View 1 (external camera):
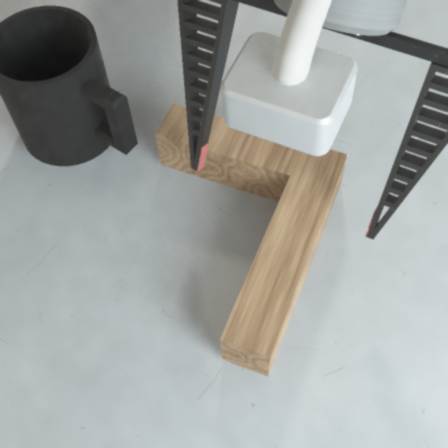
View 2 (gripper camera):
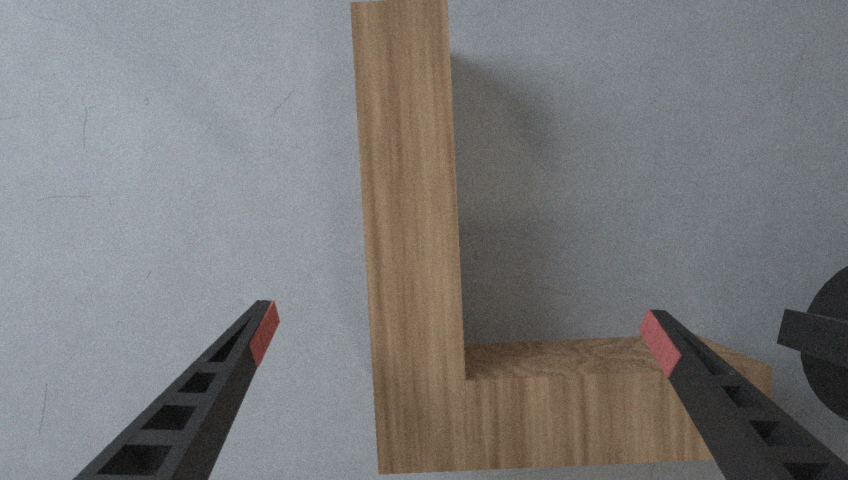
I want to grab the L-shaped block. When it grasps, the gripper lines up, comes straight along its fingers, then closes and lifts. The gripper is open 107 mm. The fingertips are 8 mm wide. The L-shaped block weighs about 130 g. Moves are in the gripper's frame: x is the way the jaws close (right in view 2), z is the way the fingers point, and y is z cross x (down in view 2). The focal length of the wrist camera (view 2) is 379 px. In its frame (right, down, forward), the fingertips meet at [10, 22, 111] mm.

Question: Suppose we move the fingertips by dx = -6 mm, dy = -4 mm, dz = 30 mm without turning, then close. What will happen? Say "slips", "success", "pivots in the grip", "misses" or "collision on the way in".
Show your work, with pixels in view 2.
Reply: Open fingertips: [288, 244] and [590, 251]
Their height above the table: 12 mm
Way in: clear.
The fingers overlap it by 27 mm from their tips.
Width at the pads: 28 mm
Once gripped, the pads press on it head-on.
Weight: about 130 g
Center of mass: [485, 301]
The pads can hold that.
Answer: success
